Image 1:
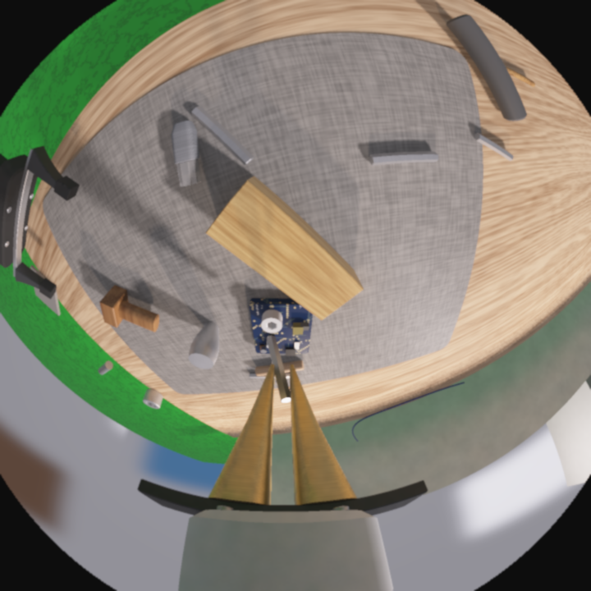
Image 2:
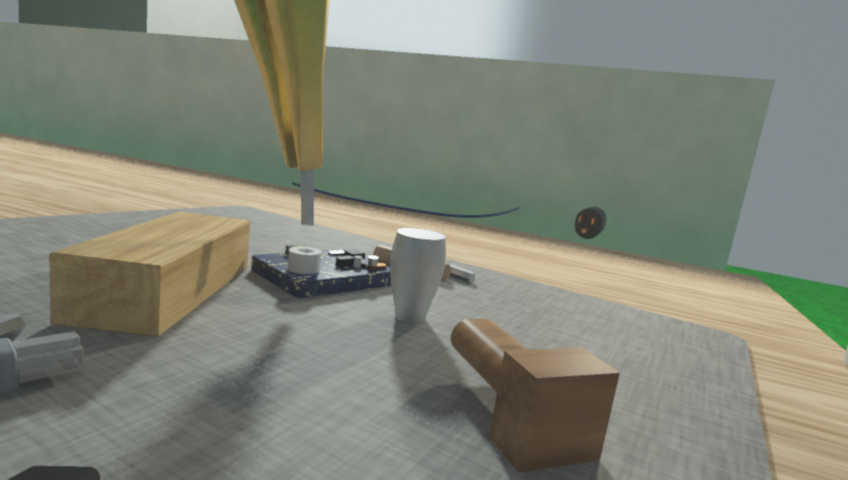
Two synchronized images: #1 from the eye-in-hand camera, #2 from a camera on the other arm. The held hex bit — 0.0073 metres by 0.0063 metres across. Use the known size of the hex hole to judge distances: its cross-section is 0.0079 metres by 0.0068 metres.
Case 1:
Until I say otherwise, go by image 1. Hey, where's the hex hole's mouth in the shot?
(271, 325)

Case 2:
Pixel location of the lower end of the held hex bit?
(271, 338)

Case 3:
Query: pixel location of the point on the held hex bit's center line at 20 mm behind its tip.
(276, 360)

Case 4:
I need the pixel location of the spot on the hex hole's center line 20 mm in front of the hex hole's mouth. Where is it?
(270, 345)

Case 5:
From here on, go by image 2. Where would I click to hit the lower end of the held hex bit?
(307, 225)

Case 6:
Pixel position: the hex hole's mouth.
(305, 250)

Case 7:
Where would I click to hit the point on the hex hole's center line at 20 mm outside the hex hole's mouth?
(309, 211)

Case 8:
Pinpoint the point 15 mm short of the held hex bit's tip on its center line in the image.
(307, 195)

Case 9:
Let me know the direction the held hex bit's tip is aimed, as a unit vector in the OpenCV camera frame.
[0.01, 1.00, 0.03]

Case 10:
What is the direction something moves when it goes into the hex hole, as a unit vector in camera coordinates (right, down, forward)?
[-0.13, 0.97, 0.20]

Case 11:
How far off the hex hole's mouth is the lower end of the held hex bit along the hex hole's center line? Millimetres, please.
12.9 mm

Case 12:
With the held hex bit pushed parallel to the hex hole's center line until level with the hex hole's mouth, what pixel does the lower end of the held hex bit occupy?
(305, 250)

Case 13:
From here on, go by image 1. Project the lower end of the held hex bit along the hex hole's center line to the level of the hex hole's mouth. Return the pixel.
(271, 325)

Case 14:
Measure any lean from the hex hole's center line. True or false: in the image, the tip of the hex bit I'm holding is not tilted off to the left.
False

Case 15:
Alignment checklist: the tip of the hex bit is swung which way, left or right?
left
